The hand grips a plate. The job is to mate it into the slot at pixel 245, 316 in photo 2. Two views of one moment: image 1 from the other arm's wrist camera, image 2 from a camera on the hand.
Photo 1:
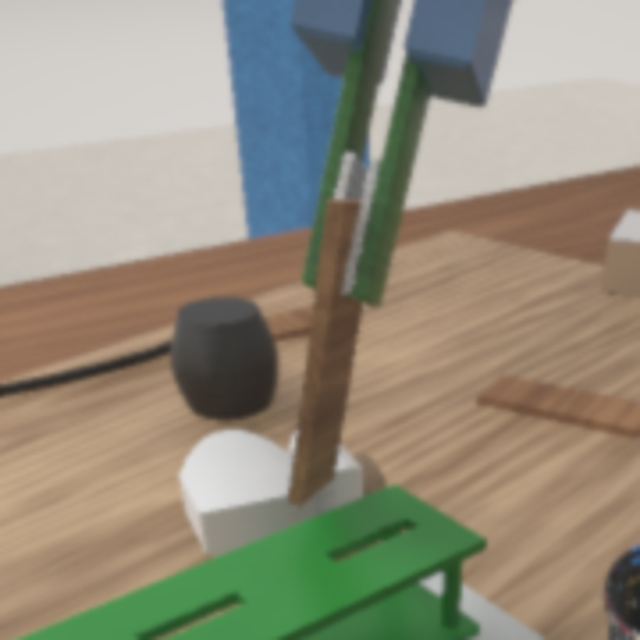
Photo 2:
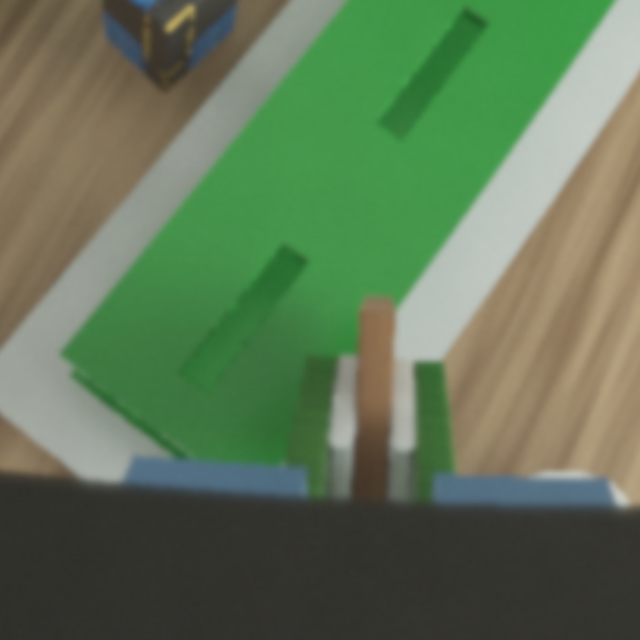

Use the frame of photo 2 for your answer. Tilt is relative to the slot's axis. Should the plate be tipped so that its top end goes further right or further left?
right
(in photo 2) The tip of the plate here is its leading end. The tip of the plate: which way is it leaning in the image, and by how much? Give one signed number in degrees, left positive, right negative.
-8°
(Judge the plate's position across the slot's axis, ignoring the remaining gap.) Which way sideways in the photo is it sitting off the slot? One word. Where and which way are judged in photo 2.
right
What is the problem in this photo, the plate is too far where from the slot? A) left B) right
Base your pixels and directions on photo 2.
B
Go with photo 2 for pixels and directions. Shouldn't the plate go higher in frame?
Yes
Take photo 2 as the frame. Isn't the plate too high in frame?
No
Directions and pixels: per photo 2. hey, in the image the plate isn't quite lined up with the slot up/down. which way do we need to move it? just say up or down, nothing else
up
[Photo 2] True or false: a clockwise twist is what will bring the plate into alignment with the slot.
True
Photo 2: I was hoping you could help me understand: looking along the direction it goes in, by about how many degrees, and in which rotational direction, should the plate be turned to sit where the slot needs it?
34° clockwise
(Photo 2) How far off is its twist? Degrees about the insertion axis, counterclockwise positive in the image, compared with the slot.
+34
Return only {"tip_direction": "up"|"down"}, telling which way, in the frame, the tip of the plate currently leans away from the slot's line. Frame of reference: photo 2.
{"tip_direction": "up"}
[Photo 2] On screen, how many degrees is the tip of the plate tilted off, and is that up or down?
12°, up
